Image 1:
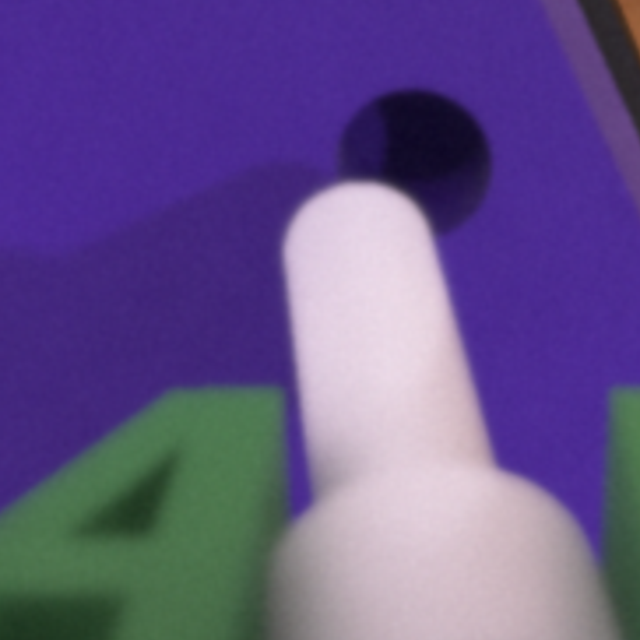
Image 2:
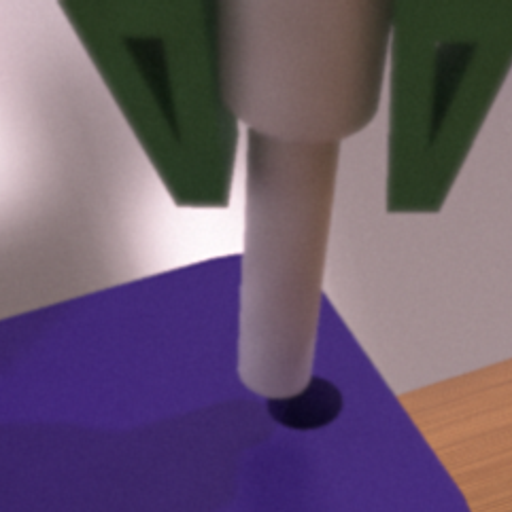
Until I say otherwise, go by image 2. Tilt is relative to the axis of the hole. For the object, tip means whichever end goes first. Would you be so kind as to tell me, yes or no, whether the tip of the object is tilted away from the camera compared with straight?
Yes
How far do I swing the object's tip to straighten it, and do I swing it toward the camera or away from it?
5°, toward the camera
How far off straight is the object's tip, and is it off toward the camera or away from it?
5°, away from the camera
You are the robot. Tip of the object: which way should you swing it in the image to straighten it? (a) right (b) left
a
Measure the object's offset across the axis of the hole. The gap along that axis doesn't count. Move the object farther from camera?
Yes
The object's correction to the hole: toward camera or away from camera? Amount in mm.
Away from camera, 2 mm.
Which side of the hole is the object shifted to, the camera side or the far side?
The camera side, 2 mm.
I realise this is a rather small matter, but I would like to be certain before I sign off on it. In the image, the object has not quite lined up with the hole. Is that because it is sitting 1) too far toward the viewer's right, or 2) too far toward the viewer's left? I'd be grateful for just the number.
2
